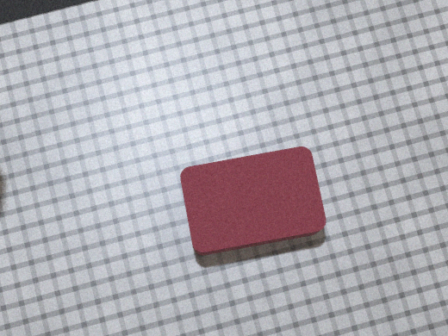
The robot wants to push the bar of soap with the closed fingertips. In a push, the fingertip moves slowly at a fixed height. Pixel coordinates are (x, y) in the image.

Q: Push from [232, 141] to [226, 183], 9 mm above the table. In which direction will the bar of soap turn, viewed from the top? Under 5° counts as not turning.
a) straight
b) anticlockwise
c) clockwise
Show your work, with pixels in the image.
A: In the image, it goes mostly down.
The center of mass is at [251, 201].
The push's line passes left of the center of mass.
Pushing down, left of the center of mass, turns it counterclockwise.
Answer: b
